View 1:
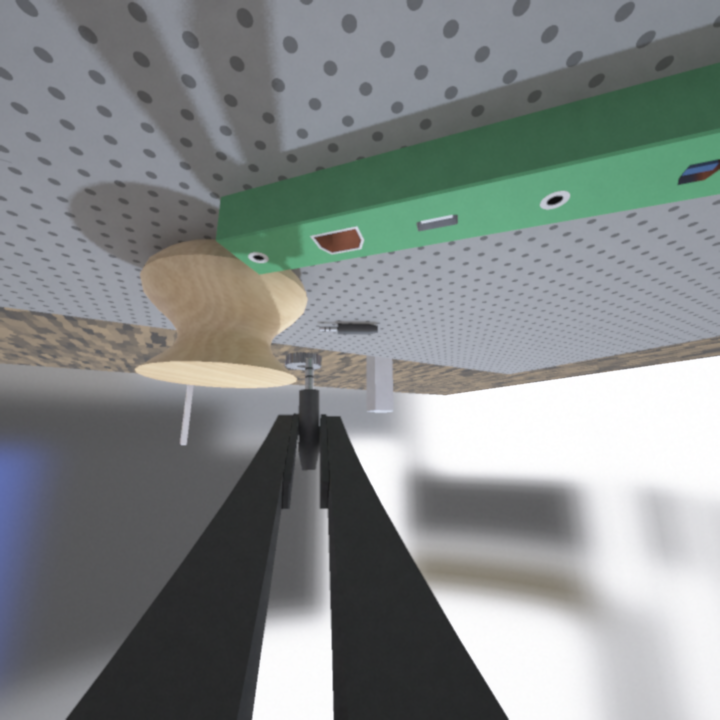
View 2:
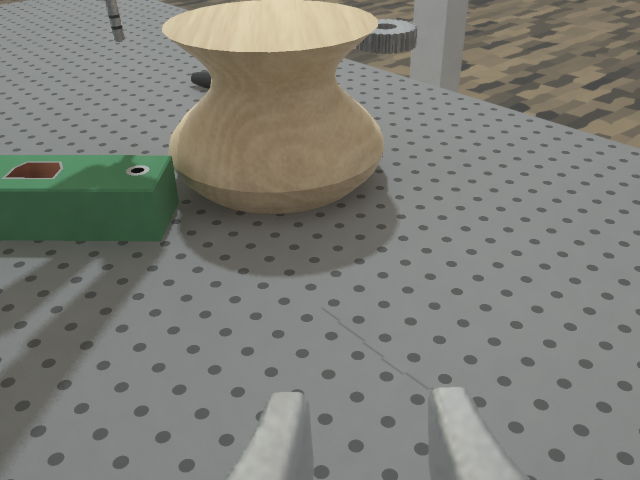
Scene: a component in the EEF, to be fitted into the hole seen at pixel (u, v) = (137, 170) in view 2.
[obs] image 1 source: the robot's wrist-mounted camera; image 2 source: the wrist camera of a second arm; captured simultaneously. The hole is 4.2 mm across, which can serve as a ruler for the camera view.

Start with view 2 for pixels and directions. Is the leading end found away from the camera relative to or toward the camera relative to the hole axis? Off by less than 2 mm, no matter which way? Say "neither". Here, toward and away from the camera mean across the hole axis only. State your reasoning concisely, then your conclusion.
View 2: leading end at [120, 41], hole at [137, 170]
View 1: leading end at [309, 358], hole at [258, 257]
Let g be the gap along the axis, d the offset away from view 2's camera, and s the offset to the right in view 2
s ≈ 1.8 mm
In view 2 it looks 42.8 mm out along the axis: 0.91 g + 0.42 d = 42.8
In view 1 it looks 23.8 mm across the axis (right is positive): 0.83 d - 0.55 s = 23.8
Solving: g = 33.2 mm, d = 29.9 mm
Answer: Away
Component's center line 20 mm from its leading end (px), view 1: [309, 405]
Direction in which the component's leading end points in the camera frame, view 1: [-0.04, -0.96, 0.28]
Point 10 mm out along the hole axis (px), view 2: [132, 141]
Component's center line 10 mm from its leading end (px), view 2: [112, 9]
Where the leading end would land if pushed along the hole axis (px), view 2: [136, 135]
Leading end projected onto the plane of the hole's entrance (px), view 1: [311, 286]

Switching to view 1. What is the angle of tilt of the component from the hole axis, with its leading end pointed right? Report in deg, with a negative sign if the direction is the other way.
-1
